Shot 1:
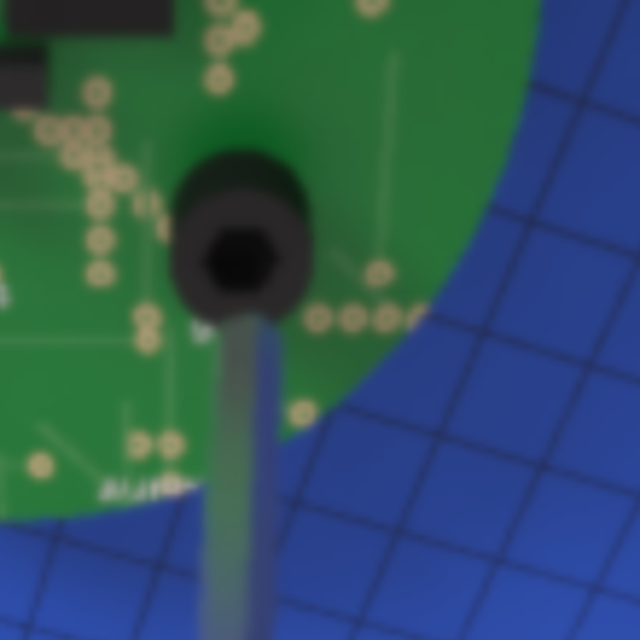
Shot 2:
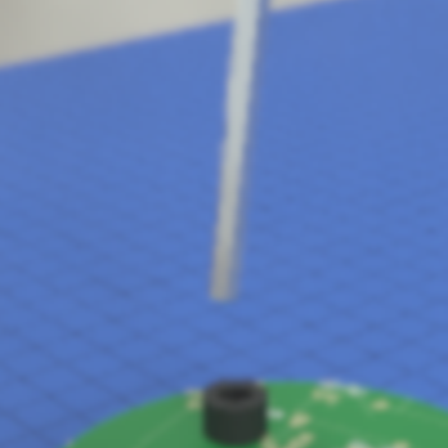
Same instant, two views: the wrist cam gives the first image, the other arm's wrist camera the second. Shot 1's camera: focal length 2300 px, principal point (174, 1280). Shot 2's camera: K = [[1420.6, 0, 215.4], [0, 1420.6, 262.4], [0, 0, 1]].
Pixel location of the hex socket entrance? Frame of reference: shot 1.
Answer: (241, 263)
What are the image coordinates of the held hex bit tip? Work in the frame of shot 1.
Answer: (248, 341)
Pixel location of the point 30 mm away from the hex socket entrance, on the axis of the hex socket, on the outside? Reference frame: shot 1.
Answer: (251, 507)
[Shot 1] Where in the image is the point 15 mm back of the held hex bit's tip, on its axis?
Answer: (241, 505)
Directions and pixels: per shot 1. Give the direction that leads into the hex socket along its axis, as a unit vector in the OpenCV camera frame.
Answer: [0.00, -0.76, 0.65]
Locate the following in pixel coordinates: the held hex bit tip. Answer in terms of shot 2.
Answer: (222, 297)
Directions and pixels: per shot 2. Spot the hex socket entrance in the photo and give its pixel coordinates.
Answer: (235, 393)
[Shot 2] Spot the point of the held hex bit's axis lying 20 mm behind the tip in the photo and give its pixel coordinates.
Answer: (237, 156)
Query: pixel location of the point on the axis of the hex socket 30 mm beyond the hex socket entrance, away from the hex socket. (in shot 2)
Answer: (232, 197)
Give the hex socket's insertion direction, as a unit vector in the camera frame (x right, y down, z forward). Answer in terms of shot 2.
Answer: [0.02, 0.92, 0.39]
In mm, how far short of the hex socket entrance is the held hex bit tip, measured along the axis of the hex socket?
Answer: 16 mm
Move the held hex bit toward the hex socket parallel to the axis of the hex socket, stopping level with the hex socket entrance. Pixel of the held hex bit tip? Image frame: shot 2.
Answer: (224, 401)
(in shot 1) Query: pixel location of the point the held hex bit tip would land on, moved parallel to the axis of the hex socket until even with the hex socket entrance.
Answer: (242, 218)
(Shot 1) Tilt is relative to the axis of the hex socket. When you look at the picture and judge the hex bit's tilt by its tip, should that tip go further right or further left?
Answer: The tip should go further left.
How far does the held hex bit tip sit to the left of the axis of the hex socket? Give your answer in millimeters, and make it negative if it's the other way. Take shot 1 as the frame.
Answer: 0
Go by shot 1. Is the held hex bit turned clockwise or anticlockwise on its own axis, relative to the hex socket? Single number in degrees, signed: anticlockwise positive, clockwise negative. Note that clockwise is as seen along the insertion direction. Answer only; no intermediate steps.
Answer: 15.1
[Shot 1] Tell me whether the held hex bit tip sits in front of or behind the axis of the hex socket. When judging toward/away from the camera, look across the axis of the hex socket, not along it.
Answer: in front
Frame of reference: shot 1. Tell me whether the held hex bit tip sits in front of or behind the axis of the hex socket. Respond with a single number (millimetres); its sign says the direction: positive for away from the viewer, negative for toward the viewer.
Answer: -3
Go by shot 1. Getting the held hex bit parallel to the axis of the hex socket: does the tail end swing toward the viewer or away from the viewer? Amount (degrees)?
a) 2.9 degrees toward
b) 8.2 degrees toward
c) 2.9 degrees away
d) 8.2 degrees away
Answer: b
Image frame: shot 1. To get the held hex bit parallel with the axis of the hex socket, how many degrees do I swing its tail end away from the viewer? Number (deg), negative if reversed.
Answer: -8.2
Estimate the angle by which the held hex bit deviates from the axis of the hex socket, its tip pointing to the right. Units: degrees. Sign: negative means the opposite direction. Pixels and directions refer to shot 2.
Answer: -6.6
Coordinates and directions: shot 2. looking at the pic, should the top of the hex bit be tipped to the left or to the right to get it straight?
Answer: left
